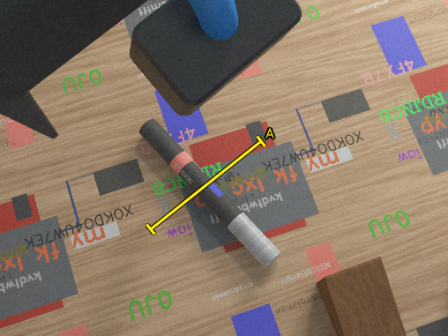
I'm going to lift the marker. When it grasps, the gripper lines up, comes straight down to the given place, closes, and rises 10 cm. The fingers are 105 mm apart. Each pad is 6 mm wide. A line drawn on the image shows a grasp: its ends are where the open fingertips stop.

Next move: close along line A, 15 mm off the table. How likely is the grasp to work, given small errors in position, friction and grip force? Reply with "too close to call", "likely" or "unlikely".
unlikely
